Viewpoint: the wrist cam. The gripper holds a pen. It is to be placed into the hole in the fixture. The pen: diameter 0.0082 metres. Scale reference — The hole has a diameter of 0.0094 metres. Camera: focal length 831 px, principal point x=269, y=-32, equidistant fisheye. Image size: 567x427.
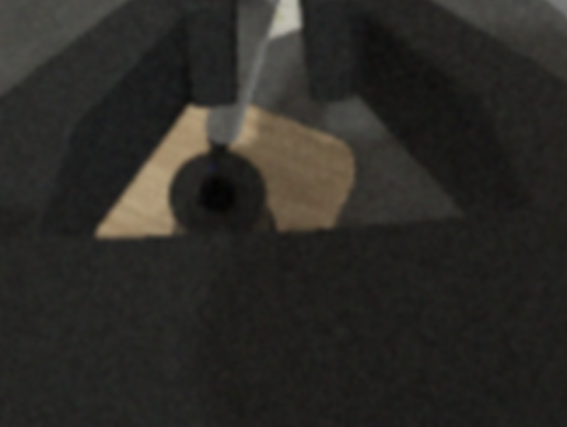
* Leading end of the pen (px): x=211, y=170
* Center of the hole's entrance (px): x=216, y=192
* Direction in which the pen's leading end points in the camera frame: [-0.20, 0.74, 0.64]
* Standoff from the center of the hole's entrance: 7.6 mm
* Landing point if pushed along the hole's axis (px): x=214, y=185
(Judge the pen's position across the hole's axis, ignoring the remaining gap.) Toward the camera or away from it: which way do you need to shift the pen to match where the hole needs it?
Toward
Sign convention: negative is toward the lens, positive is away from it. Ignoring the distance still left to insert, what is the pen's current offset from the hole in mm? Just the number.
2.1
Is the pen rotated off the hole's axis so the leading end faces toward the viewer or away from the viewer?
Toward
